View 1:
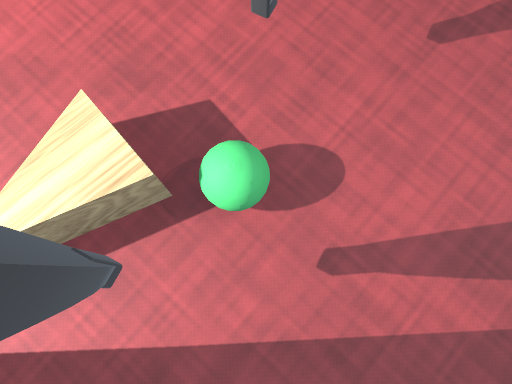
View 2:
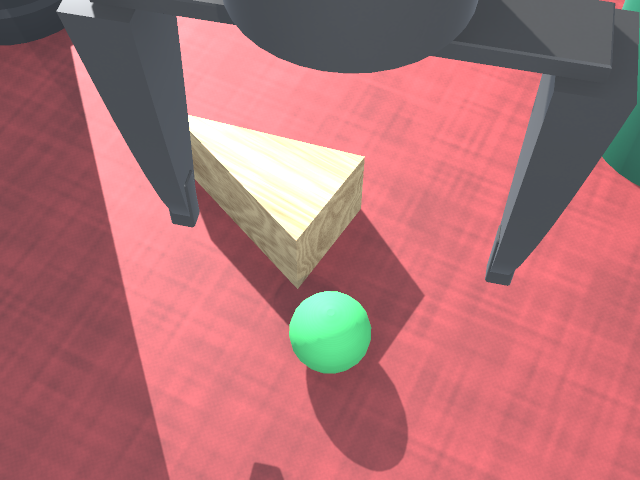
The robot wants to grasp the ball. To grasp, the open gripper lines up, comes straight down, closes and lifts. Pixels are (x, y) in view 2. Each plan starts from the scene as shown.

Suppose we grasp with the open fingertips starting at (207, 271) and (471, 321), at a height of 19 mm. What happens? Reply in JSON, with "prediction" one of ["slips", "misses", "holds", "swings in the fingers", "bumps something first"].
{"prediction": "slips"}

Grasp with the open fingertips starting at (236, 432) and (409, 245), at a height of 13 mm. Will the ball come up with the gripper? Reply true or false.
true

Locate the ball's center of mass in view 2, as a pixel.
(330, 332)

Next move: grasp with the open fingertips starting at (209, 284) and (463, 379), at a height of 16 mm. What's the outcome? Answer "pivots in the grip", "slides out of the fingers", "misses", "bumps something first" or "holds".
holds
